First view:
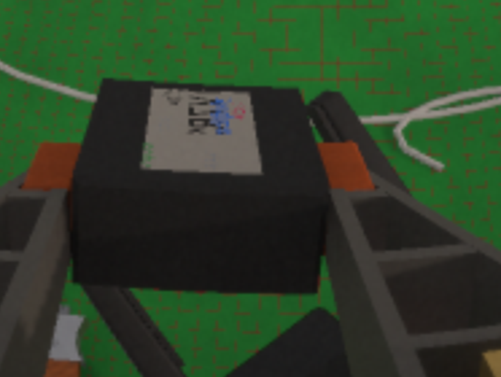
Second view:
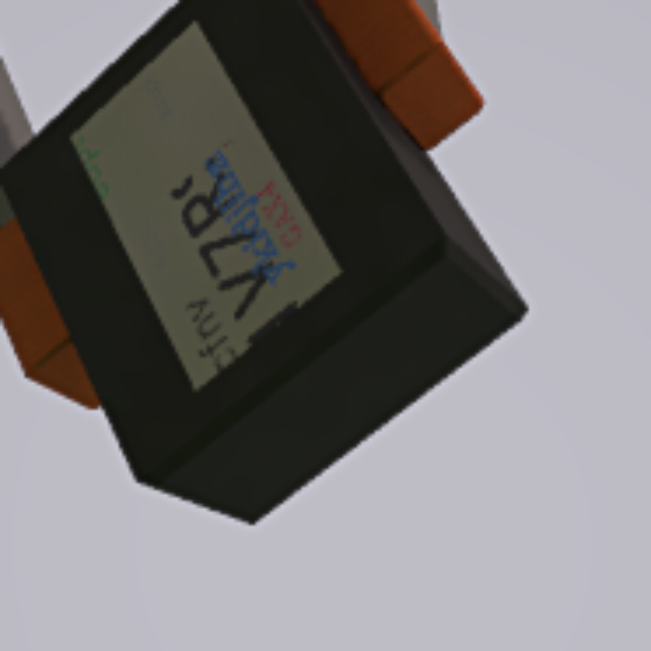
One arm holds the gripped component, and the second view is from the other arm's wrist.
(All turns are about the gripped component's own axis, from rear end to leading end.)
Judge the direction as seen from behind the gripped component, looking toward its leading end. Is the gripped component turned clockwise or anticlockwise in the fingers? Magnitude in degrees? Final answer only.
3.1° clockwise

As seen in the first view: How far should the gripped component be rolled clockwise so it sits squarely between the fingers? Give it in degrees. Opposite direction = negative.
-3.1

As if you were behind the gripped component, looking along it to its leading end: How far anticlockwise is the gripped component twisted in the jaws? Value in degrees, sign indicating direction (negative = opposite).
-3.1
